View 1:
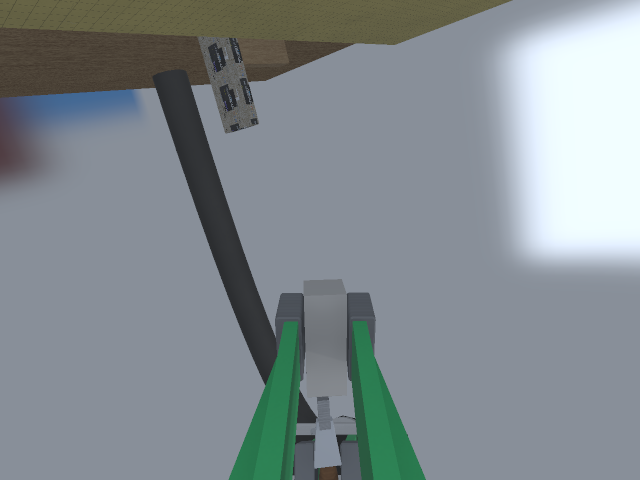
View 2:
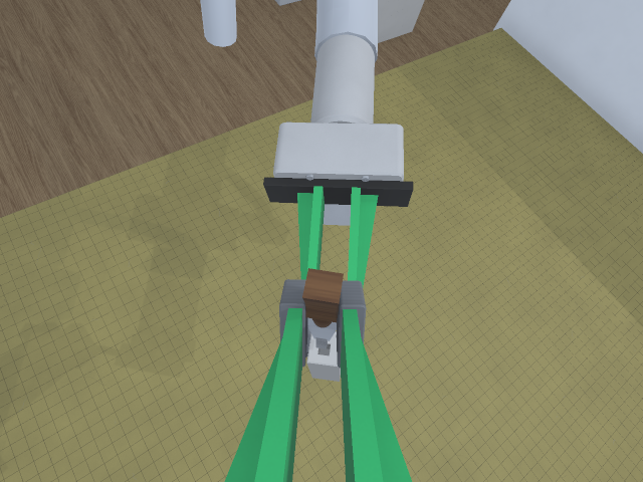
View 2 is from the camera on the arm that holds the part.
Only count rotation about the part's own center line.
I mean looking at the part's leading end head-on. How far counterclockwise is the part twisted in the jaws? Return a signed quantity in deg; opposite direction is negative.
9
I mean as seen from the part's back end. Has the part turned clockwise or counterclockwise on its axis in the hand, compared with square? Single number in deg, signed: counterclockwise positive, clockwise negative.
-9
